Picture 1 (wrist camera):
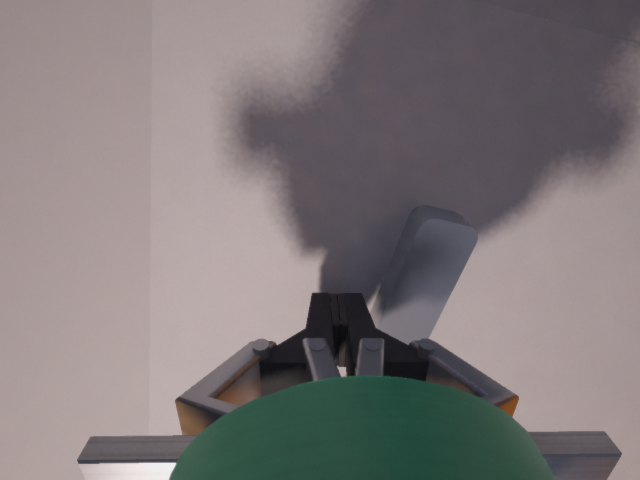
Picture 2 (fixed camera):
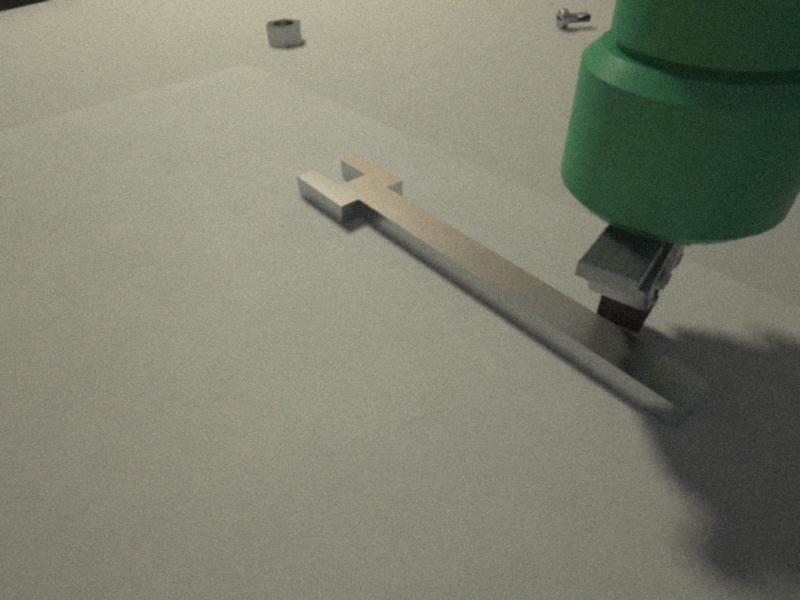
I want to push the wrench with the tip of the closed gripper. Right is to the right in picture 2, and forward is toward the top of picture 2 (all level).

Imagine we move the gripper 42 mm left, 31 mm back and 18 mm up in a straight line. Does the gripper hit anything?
Yes
